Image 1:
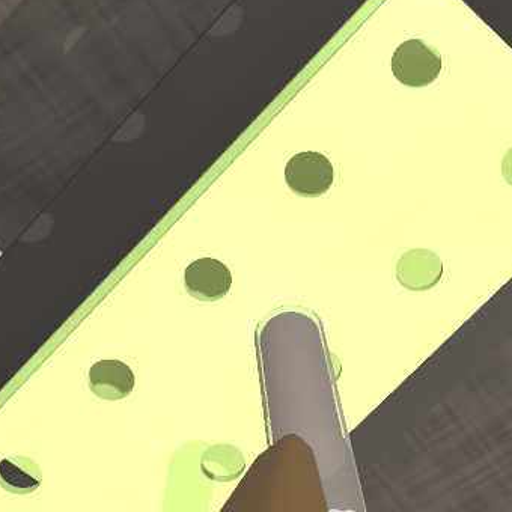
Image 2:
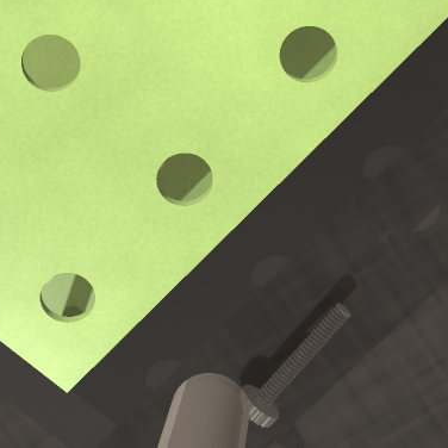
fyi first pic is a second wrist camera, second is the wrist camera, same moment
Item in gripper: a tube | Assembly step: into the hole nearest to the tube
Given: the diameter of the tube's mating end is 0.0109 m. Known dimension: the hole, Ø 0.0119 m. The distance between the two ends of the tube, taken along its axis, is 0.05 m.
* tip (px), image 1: [288, 331]
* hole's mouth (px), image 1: [309, 174]
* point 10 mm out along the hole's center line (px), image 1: [308, 188]
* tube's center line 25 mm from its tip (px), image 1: [308, 442]
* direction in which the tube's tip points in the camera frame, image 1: [-0.20, -0.43, 0.88]
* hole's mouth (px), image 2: [184, 179]
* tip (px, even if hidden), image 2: [211, 407]
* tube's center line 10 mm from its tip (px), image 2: [204, 438]
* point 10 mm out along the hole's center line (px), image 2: [185, 196]
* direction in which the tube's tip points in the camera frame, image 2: [0.08, -0.16, 0.98]
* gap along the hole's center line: 84.5 mm
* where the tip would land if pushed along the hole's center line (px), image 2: [194, 190]
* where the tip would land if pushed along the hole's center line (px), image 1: [300, 164]
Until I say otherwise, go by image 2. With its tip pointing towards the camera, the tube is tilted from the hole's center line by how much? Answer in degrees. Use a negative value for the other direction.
-9.0
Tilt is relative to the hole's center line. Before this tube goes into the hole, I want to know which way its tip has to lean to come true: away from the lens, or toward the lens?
Toward the lens
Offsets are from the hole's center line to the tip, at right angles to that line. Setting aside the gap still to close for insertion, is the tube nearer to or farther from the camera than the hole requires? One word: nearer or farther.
farther
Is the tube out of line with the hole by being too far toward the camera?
No
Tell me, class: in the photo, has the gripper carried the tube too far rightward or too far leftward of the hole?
It has carried it too far rightward.
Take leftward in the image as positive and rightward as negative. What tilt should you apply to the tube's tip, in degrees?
7.1°
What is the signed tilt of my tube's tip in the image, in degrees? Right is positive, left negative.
7.1°
